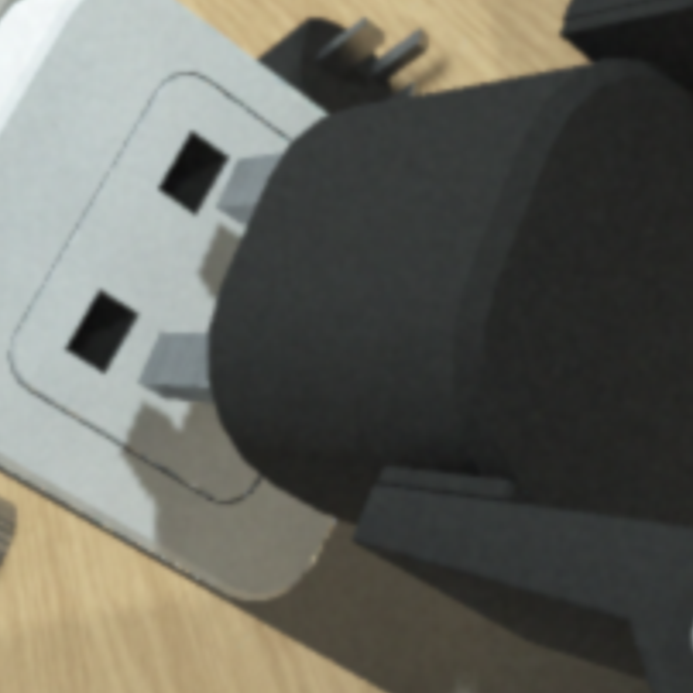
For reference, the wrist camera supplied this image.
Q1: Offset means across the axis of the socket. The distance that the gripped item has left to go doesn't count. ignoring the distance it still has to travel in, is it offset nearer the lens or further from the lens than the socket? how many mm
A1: further from the lens, 1.3 mm
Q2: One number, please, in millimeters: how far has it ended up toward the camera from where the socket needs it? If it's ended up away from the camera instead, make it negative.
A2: -1.3 mm
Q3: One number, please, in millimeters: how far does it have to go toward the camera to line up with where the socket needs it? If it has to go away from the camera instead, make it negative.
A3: +1.3 mm
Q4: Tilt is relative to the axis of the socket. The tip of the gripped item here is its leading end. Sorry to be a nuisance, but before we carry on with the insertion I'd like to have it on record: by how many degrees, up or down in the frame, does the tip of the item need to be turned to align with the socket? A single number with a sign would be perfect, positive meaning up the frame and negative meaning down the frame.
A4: +6.3°
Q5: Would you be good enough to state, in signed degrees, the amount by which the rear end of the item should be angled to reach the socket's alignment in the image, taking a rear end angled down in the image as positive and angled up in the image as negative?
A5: +6.3°
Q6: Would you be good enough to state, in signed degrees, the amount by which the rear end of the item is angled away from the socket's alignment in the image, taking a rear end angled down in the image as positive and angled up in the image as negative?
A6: -6.3°
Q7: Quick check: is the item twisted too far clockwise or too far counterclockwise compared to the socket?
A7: counterclockwise
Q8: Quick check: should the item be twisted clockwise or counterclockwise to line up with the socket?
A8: clockwise
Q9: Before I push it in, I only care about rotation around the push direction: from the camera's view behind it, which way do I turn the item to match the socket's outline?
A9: Clockwise
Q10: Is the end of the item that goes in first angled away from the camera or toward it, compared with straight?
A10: toward
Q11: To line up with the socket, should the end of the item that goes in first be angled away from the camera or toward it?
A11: away
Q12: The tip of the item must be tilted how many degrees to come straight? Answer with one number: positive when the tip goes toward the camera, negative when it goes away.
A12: -6.5°
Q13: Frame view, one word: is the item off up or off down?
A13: down
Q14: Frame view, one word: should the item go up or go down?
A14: up
